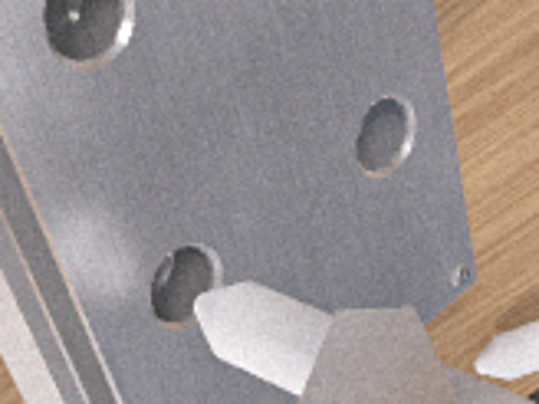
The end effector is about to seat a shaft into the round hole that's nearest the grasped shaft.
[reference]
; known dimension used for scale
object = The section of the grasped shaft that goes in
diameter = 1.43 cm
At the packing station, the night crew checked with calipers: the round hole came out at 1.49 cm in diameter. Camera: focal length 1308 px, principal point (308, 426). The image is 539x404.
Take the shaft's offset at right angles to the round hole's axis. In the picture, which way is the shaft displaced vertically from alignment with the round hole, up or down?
Down

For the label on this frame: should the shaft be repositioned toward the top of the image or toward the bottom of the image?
Top

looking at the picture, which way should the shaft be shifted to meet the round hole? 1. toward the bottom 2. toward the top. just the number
2

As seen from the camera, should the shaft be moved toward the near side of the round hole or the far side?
far

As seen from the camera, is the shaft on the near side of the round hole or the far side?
near

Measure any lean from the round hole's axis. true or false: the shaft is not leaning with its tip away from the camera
true

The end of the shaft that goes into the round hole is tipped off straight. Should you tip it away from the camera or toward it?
away

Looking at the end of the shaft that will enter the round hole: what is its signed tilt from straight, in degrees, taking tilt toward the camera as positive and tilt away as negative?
9.5°
